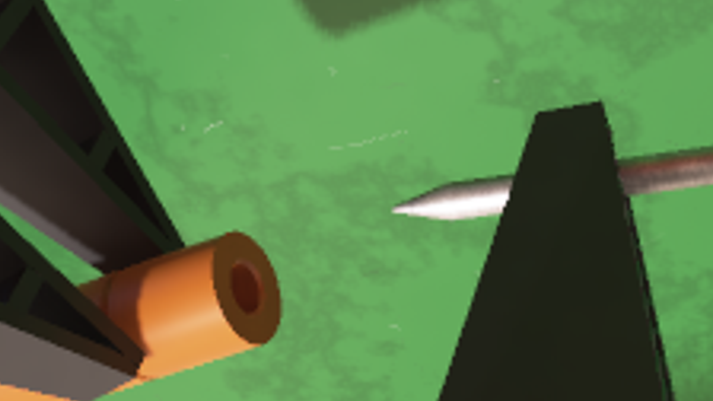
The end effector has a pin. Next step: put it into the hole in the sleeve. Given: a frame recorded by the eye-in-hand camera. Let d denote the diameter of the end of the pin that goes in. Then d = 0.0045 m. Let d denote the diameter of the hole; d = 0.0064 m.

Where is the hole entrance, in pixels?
(247, 287)
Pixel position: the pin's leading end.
(394, 209)
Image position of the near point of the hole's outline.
(234, 292)
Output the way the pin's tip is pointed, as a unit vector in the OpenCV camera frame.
[-0.98, 0.15, 0.13]
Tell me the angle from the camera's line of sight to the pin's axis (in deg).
73 degrees
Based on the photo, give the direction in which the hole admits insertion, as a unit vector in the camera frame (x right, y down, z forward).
[-0.92, 0.32, 0.23]
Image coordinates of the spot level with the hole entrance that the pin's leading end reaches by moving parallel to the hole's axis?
(237, 262)
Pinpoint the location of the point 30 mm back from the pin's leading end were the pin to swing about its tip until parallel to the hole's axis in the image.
(625, 131)
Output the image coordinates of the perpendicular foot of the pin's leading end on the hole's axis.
(404, 235)
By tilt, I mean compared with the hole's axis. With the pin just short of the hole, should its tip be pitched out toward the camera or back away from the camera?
Back away from the camera
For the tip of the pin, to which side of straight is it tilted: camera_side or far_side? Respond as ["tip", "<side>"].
["tip", "camera_side"]
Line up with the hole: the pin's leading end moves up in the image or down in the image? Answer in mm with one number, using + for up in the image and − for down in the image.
-3
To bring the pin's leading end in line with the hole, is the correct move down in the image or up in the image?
down
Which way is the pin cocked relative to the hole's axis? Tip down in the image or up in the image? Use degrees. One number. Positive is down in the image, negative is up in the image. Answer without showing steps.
-10
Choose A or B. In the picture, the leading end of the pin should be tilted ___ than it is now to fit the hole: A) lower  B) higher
A
